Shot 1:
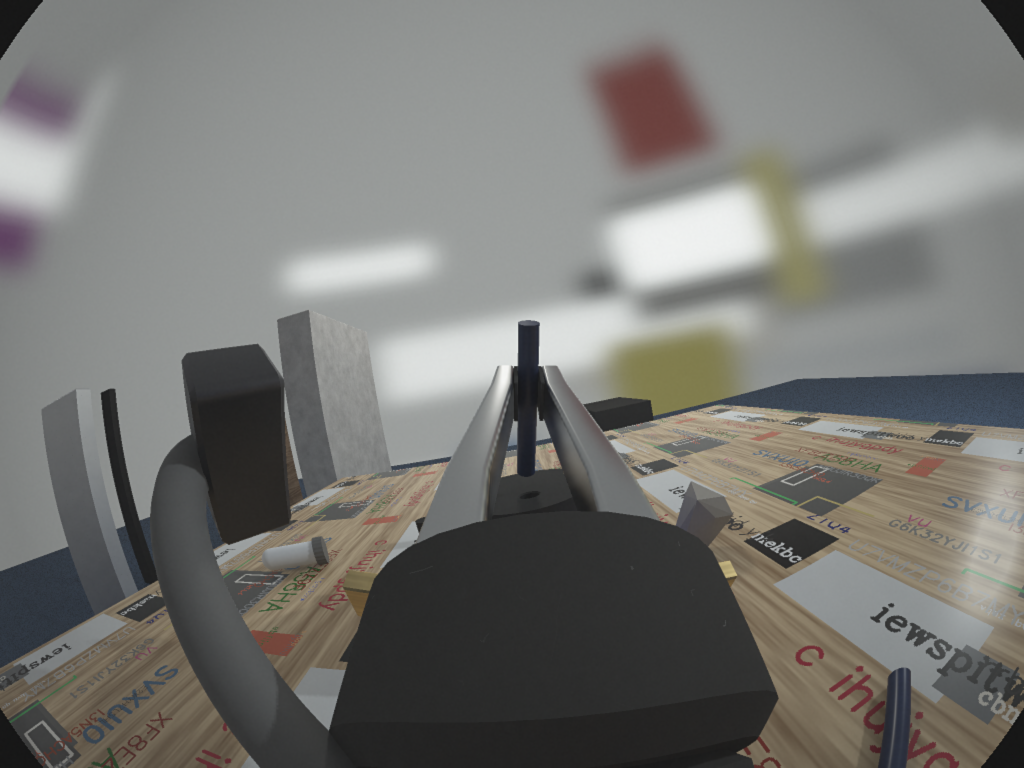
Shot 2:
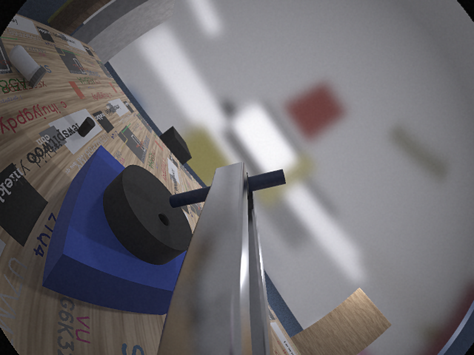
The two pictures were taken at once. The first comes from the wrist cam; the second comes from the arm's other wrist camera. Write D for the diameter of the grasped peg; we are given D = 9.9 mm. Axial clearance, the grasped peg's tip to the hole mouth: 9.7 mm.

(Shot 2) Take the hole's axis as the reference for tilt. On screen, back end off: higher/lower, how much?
Lower, 21.0°
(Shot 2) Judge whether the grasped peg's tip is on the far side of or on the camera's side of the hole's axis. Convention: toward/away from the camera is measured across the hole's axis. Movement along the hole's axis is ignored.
far side
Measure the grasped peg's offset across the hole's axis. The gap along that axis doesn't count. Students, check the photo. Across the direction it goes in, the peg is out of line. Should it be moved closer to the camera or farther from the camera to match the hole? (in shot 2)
Closer
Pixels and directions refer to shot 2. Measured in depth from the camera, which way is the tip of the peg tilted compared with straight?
Away from the camera
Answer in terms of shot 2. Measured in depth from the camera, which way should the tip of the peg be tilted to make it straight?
Toward the camera
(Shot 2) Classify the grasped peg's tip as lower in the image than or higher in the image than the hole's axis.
higher
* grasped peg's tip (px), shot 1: (525, 471)
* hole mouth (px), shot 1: (529, 494)
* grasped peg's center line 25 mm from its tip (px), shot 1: (526, 432)
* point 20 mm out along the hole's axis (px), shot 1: (522, 458)
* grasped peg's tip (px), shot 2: (173, 201)
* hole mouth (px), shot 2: (164, 219)
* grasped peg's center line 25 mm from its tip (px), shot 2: (201, 195)
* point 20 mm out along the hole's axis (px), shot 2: (184, 203)
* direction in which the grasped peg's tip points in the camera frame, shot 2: [-0.96, 0.22, 0.18]
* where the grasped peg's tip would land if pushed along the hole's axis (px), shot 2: (163, 208)
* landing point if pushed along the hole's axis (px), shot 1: (529, 488)
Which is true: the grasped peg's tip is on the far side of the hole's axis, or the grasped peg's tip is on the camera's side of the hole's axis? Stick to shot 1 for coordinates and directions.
far side
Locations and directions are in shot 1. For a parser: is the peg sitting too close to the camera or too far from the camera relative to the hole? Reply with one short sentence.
It is too far from the camera.
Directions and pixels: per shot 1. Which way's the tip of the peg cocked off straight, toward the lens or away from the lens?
Away
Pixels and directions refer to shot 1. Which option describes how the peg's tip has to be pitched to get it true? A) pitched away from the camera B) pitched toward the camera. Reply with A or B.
B
